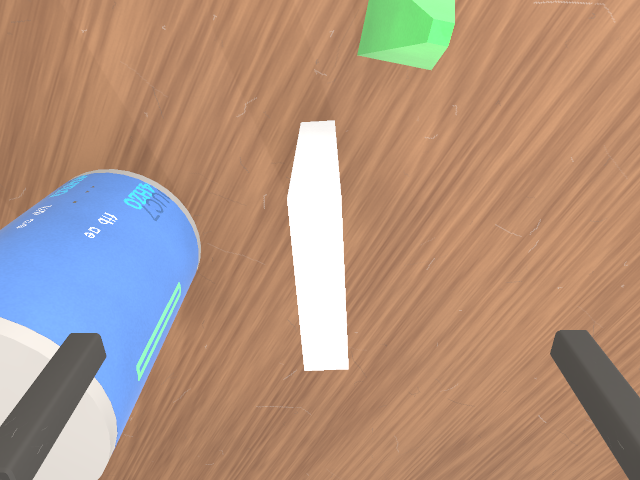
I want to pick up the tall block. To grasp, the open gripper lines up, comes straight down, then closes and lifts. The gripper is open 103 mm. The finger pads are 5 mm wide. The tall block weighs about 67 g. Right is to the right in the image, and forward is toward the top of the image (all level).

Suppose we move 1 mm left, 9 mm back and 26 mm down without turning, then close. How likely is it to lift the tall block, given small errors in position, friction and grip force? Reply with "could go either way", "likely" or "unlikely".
unlikely

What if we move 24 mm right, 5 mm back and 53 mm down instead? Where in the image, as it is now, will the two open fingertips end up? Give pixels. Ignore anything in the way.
(245, 250) and (552, 248)

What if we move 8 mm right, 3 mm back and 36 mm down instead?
(182, 272) and (524, 269)

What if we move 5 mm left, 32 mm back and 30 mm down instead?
(150, 359) and (473, 357)

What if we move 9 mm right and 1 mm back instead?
(143, 349) and (589, 346)

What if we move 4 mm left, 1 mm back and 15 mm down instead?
(114, 307) and (510, 305)
